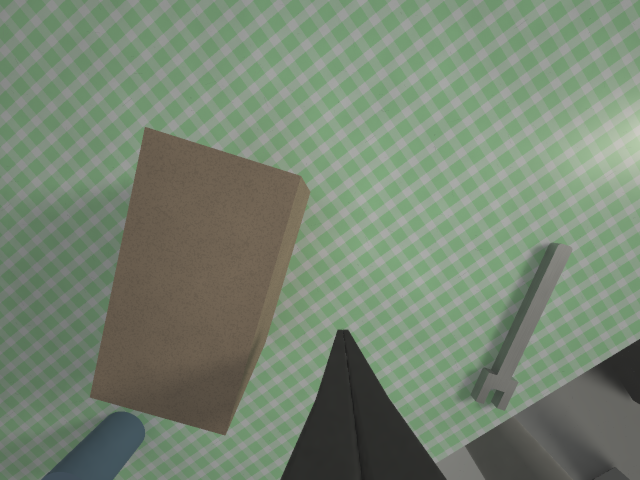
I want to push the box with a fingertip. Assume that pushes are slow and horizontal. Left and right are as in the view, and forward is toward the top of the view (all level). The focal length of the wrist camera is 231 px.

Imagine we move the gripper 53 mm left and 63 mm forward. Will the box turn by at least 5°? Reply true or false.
true

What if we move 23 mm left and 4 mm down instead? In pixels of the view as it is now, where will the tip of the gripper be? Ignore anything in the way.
[304, 331]

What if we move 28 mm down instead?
[338, 314]

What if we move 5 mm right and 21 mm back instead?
[349, 368]

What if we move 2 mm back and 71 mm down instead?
[335, 295]
